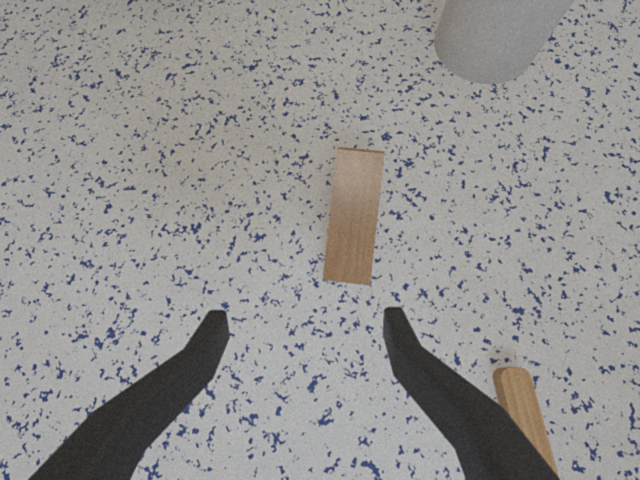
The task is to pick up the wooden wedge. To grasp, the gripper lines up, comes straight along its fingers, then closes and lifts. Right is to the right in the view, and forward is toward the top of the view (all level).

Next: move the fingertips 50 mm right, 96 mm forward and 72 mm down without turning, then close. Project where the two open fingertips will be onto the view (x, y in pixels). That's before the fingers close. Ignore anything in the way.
(335, 198) and (430, 195)

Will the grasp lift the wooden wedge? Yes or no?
No

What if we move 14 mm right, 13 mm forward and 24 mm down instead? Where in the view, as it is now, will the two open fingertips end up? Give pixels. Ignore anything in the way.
(268, 303) and (400, 301)

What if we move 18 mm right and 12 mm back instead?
(266, 352) and (425, 349)
